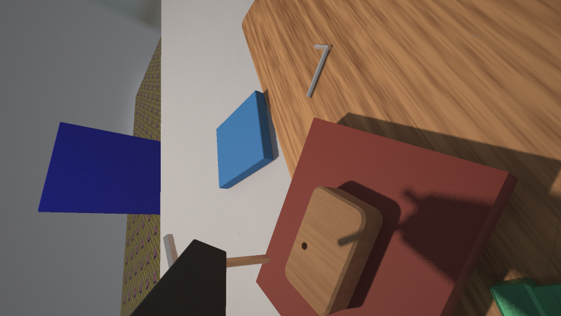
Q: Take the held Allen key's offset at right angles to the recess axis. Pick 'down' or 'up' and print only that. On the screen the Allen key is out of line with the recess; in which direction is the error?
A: down
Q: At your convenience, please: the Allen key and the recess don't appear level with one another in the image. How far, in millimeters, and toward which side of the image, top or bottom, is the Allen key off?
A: Toward the bottom, 3.7 mm
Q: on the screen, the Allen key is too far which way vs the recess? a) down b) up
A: a
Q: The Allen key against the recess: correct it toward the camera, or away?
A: away
